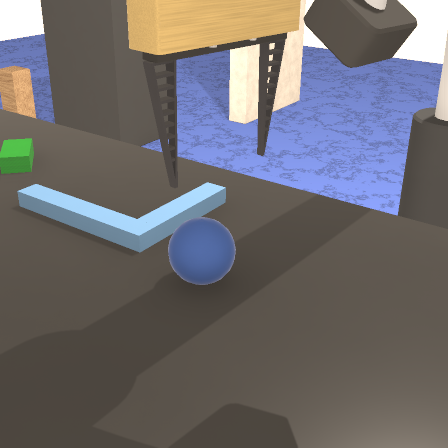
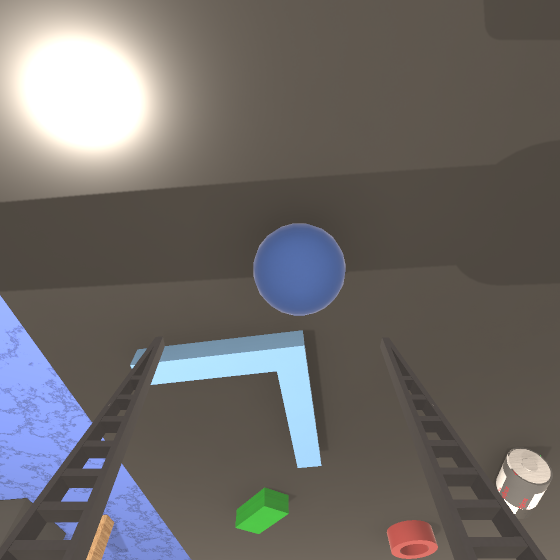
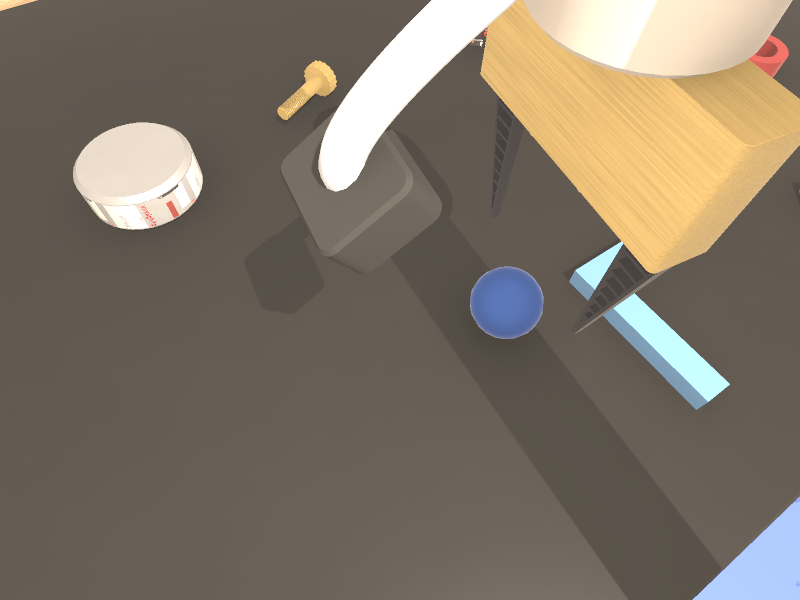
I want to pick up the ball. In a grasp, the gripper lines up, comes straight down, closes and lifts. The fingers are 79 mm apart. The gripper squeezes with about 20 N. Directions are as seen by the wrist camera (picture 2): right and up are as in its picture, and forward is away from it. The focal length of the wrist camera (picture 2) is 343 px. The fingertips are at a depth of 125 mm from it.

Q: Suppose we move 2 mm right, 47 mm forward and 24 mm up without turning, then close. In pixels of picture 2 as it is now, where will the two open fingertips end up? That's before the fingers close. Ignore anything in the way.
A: (200, 275) and (357, 277)

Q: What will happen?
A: It's held firmly, and lifts cleanly.

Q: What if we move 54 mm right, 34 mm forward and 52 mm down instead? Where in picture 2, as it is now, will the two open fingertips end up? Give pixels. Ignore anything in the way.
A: (305, 440) and (475, 440)

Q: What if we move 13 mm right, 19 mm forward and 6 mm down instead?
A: (210, 347) and (397, 347)

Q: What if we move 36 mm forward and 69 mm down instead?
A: (190, 474) and (358, 474)

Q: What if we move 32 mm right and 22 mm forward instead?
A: (255, 332) and (439, 333)

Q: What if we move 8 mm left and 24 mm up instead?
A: (141, 274) and (359, 276)

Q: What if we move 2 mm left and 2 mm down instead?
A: (158, 346) and (375, 347)

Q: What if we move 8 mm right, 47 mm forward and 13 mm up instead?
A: (211, 298) and (368, 299)

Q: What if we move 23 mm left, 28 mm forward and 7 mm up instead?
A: (132, 313) and (310, 314)
